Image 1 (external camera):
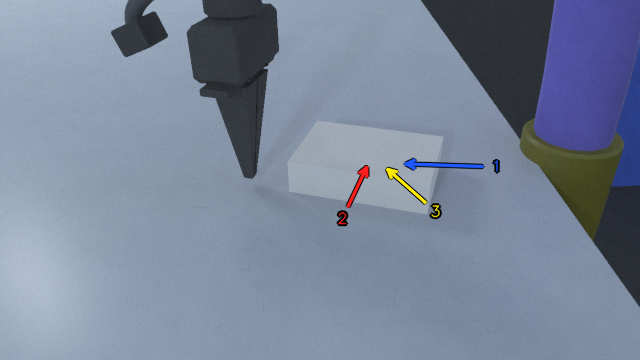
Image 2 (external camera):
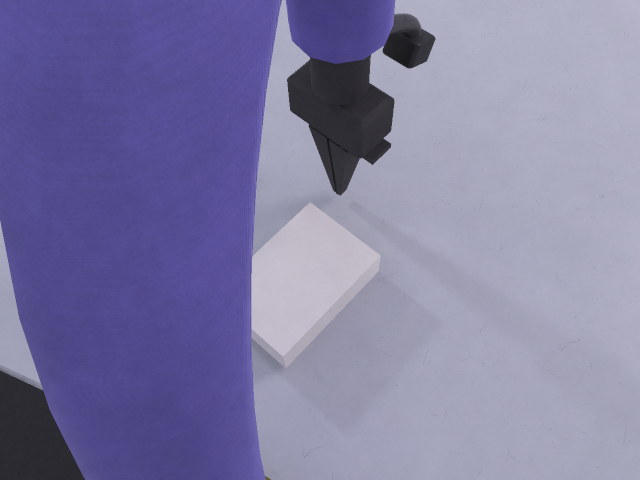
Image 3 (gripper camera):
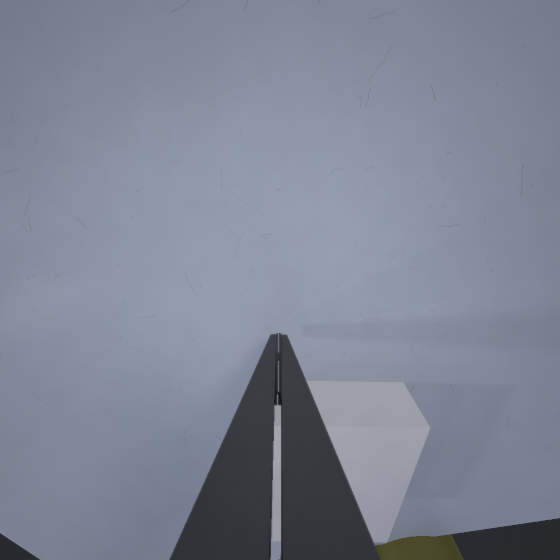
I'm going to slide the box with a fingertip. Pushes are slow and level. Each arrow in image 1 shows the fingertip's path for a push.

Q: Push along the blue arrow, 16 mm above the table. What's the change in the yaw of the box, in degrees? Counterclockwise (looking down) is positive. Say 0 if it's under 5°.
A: 0
